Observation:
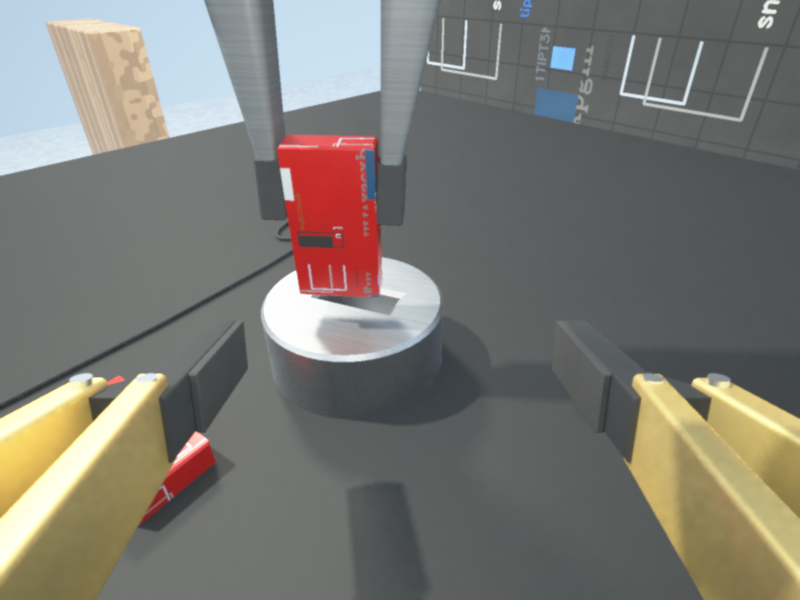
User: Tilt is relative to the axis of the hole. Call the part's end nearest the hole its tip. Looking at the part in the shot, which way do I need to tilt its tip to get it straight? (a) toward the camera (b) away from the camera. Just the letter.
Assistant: a
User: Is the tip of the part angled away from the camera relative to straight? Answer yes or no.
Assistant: yes
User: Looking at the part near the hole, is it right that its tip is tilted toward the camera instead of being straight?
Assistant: No
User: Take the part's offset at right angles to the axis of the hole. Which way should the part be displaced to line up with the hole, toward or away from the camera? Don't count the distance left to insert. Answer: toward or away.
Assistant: away
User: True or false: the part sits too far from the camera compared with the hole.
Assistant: False
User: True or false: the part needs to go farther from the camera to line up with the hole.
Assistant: True
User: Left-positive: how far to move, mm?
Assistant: -7.0 mm
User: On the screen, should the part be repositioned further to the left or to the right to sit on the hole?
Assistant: It should be repositioned further to the right.
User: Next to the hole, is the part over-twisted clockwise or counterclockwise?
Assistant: counterclockwise
